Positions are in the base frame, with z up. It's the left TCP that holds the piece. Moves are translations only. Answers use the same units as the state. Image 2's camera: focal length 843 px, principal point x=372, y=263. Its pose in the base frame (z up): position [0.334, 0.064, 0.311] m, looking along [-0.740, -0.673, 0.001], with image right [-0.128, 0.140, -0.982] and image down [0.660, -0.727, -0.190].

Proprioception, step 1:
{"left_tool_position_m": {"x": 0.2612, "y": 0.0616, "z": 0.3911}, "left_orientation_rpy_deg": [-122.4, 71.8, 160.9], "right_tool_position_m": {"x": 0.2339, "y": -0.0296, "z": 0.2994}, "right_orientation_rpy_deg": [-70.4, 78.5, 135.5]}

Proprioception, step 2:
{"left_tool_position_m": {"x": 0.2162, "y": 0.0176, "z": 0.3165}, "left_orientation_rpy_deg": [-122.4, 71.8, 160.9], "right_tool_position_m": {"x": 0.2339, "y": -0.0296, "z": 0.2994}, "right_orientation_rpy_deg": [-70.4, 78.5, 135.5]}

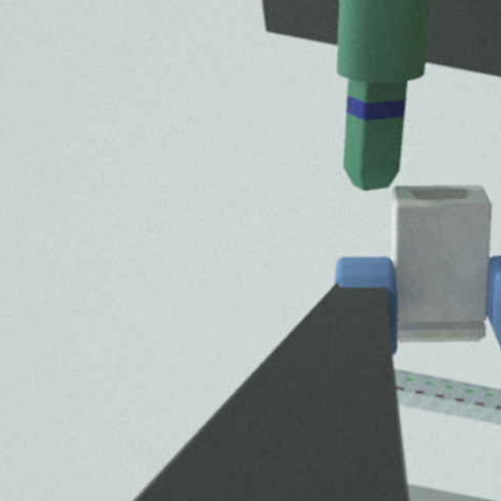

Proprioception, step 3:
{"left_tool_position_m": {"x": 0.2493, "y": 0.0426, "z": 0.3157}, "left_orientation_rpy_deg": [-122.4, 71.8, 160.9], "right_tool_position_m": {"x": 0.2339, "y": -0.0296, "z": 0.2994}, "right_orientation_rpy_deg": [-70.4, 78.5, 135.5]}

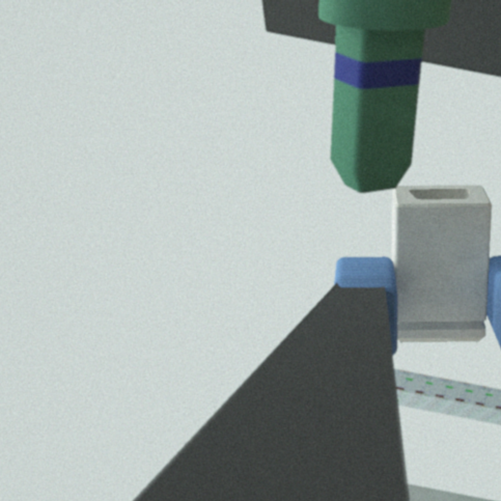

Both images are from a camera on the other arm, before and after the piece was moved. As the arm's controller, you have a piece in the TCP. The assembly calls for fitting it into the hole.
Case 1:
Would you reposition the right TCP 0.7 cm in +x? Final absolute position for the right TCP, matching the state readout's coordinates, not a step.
{"x": 0.2409, "y": -0.0296, "z": 0.2994}
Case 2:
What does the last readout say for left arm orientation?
[-122.4, 71.8, 160.9]
